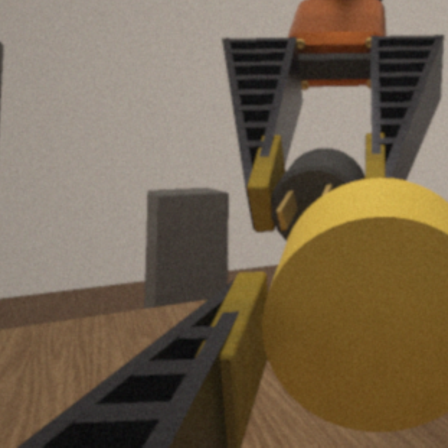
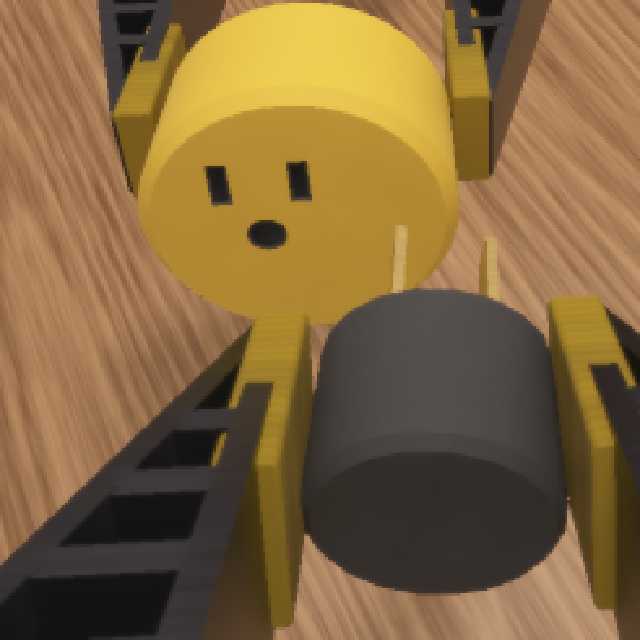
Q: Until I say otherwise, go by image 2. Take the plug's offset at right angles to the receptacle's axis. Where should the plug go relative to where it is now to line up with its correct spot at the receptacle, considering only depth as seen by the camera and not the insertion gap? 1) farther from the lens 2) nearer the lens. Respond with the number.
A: 1

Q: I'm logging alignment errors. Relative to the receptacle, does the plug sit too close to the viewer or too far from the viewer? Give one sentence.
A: It sits too close to the viewer.

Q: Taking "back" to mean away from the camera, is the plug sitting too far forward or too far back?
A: too far forward

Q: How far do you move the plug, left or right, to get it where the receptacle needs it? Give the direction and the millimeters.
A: 27.3 mm left

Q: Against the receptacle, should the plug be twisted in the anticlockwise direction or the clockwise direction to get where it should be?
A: anticlockwise

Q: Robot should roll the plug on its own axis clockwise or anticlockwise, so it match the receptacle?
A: anticlockwise

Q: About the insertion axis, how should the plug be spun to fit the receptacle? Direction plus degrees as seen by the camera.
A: CCW 10°

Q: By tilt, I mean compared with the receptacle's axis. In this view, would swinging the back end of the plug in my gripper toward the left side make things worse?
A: Yes

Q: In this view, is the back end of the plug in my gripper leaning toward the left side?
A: Yes

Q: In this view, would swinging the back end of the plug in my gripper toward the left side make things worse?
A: Yes
